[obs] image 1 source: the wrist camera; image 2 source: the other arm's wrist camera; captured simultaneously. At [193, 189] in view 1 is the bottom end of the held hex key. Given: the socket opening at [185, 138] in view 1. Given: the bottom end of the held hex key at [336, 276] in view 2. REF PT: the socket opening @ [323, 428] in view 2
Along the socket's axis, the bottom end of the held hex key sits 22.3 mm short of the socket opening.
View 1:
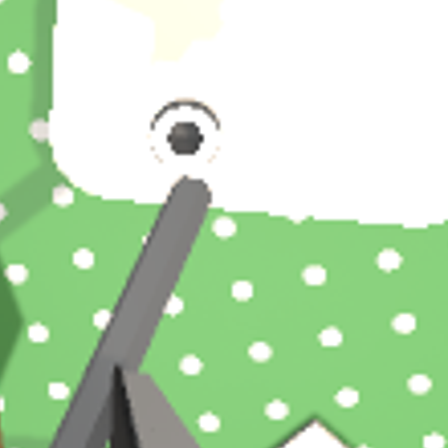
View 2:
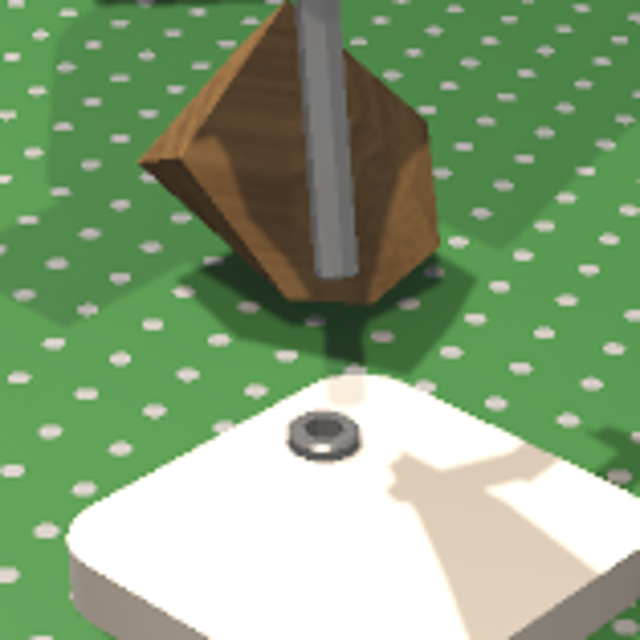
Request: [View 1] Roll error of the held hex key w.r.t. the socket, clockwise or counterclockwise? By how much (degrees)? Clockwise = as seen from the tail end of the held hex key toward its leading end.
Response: 0°
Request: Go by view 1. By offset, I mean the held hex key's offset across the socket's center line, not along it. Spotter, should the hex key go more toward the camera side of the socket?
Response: No
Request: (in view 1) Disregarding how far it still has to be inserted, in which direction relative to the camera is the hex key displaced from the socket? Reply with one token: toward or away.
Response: toward
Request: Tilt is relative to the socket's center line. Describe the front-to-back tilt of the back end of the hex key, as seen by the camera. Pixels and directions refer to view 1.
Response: Leaning away from the camera
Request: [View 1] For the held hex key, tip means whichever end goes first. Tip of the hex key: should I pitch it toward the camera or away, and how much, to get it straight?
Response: Away, 20°
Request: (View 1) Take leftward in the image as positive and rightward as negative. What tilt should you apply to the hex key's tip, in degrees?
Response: 13°
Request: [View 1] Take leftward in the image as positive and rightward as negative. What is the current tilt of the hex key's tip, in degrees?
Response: -13°
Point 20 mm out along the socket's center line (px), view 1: [177, 204]
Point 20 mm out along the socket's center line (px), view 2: [326, 280]
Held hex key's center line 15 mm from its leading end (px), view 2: [327, 141]
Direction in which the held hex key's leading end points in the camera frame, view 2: [0.07, 0.95, 0.30]
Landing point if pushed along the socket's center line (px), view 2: [333, 443]
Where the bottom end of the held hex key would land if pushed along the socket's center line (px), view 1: [200, 117]
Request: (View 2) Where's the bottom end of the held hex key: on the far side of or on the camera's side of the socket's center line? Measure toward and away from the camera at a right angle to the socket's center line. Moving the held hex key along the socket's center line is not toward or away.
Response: Camera's side
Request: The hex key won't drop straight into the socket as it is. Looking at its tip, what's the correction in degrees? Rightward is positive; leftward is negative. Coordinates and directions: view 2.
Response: -5°
